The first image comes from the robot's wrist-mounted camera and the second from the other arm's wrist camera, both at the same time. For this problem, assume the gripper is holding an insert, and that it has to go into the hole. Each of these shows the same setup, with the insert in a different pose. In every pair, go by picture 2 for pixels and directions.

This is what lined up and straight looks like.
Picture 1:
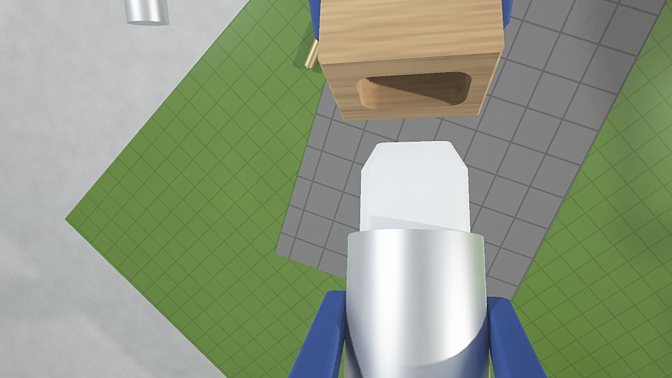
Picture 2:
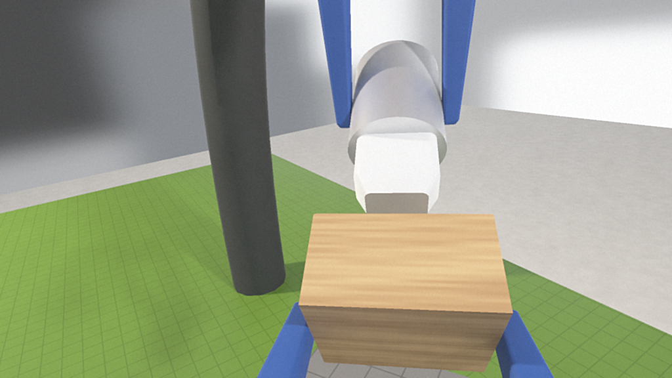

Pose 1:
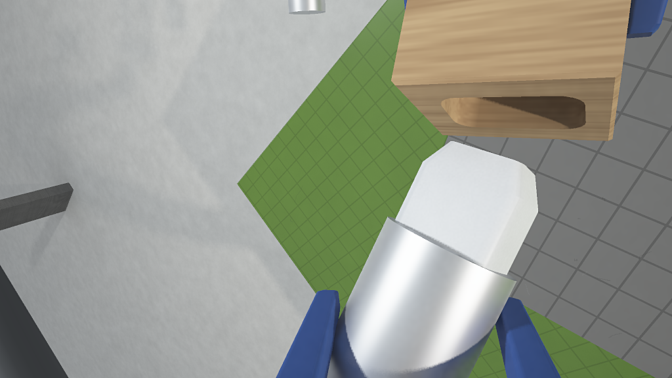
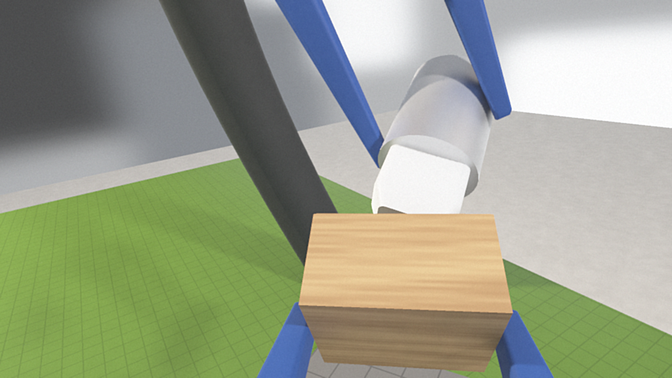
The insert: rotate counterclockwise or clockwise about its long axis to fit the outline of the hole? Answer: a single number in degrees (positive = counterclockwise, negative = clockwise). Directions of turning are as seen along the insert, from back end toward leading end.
-9
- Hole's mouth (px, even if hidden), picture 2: (396, 251)
